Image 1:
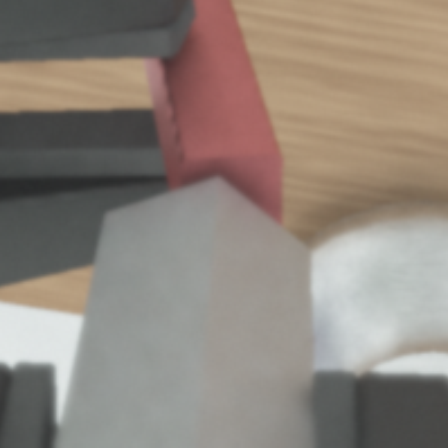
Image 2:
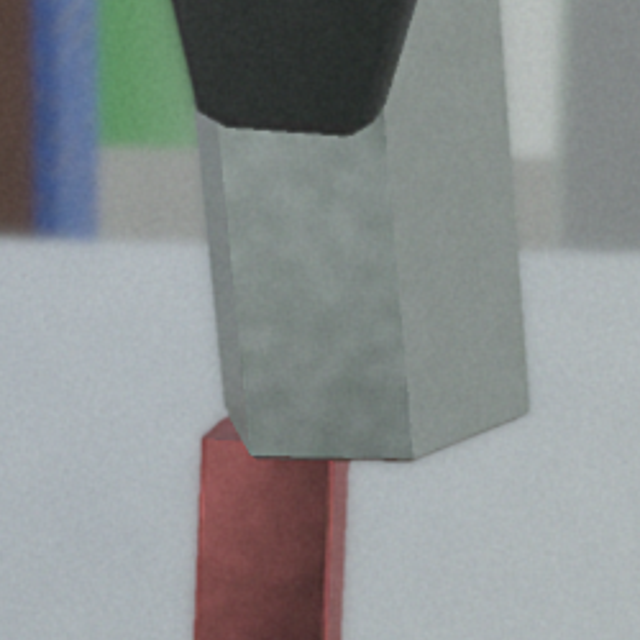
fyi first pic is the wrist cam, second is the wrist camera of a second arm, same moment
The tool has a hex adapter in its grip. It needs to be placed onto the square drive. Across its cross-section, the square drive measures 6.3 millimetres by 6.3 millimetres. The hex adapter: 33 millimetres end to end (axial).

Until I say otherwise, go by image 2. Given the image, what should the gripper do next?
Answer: Swing the hex adapter's tail end 7° right and 8° away from the camera, pivoting on its leading end. Twist it 20° clockwise, as seen from its tail end. Move the hex adapter 4.4 mm left and 2.9 mm away from the camera. Then slide it straight on.
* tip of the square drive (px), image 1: (231, 201)
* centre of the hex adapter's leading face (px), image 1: (198, 283)
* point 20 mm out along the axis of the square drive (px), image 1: (283, 396)
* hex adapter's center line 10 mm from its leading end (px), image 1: (190, 363)
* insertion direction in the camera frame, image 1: [-0.12, -0.33, 0.93]
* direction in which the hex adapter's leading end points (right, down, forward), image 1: [0.04, -0.23, 0.97]
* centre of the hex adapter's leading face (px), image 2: (374, 414)
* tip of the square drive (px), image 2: (277, 430)
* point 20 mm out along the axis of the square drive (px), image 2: (295, 5)
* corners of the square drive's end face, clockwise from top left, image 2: (198, 438), (224, 415), (353, 423), (335, 447)
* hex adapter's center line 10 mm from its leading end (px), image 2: (355, 202)
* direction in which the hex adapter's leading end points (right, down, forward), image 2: [0.09, 0.98, 0.18]
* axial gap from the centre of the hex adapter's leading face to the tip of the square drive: 1.5 mm
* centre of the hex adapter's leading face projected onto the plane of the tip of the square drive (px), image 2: (372, 446)
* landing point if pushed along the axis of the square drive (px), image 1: (195, 271)
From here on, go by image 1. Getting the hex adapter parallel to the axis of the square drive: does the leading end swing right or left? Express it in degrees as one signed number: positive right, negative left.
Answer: -8
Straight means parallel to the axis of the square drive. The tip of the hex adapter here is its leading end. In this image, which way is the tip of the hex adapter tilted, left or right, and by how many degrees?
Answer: Right, 8 degrees
